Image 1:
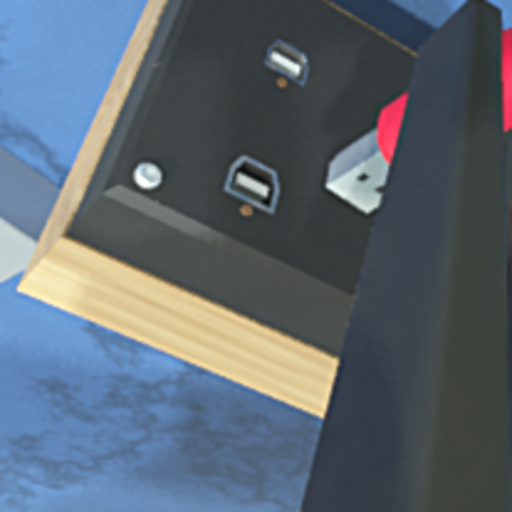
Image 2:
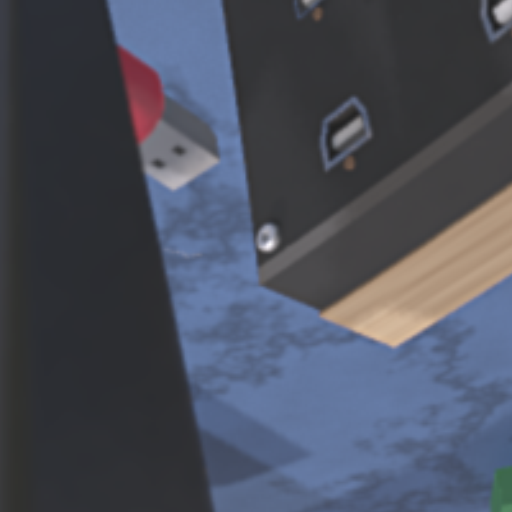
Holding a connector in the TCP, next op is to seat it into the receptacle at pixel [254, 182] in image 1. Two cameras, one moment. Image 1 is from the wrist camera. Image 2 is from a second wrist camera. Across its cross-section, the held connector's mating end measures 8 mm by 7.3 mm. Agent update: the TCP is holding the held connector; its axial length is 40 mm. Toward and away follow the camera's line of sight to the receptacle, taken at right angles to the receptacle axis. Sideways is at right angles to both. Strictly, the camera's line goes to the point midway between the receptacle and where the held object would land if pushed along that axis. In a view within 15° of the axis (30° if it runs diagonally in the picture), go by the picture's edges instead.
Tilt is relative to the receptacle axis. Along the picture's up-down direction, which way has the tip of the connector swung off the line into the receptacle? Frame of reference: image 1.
Upward
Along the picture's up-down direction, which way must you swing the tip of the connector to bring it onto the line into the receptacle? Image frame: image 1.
Downward
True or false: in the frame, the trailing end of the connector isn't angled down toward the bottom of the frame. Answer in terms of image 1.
False
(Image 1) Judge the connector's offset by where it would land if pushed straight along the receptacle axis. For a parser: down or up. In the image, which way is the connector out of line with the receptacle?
down
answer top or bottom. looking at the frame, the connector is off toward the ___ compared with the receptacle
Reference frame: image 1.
bottom
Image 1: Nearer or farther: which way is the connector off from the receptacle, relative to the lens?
Nearer
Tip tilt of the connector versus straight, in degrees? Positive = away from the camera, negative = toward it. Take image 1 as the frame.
-3.7°
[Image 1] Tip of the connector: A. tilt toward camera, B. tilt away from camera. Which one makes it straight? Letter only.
B
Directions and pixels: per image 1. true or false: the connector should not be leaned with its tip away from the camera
false
